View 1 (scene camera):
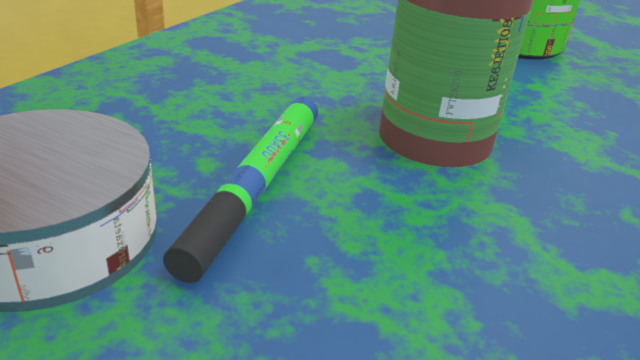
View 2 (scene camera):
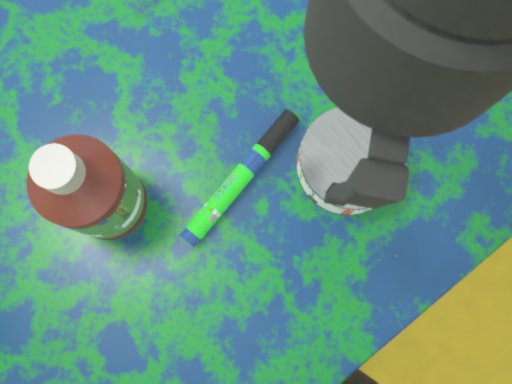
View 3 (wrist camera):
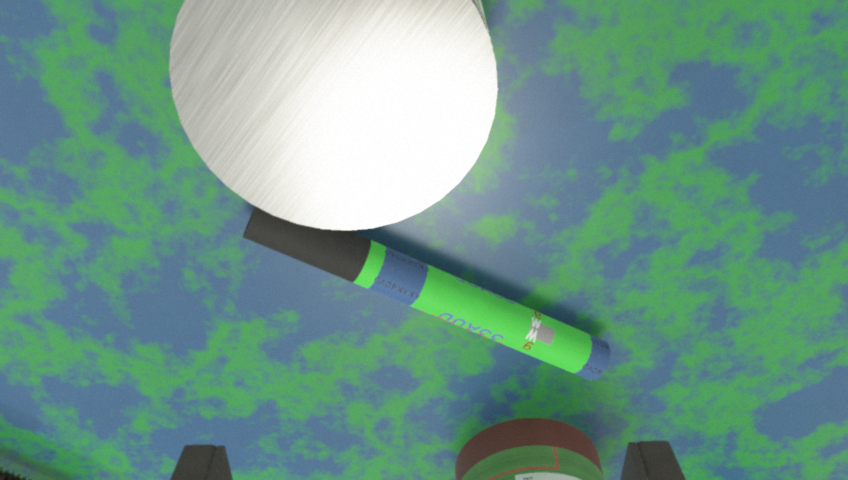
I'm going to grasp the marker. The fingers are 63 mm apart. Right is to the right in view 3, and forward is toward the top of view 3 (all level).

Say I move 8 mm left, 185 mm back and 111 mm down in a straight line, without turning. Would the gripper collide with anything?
Yes.
